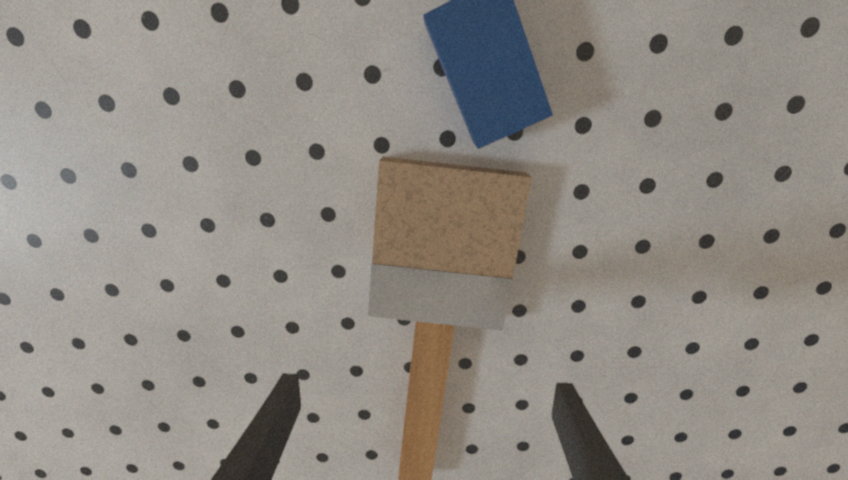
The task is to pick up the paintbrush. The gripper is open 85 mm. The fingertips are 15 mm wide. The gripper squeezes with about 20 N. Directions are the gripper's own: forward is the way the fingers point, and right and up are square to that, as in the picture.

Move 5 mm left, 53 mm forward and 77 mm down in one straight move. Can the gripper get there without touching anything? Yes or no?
Yes
